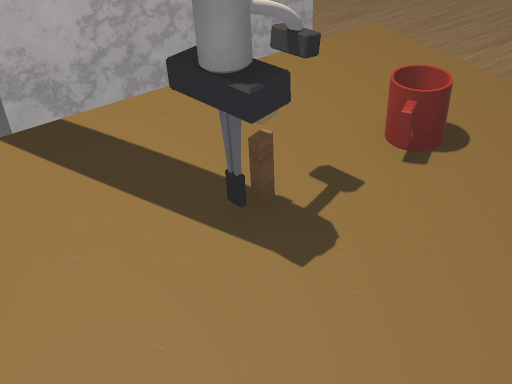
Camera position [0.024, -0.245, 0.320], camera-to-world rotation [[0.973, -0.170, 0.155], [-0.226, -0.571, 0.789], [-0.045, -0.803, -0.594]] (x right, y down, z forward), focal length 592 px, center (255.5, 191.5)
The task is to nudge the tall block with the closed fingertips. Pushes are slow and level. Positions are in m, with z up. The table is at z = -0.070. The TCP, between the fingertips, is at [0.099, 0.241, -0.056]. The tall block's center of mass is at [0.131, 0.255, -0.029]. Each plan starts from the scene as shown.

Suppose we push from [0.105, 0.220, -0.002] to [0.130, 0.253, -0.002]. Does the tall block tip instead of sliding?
Yes.

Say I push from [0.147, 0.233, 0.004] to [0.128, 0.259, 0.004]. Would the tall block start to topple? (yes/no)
yes

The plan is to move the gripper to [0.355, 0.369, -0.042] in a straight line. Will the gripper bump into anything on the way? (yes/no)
yes

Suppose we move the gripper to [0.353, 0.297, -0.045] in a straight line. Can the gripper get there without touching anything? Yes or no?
No

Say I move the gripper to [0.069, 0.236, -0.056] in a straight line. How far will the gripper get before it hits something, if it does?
All the way

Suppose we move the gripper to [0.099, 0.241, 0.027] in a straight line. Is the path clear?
Yes
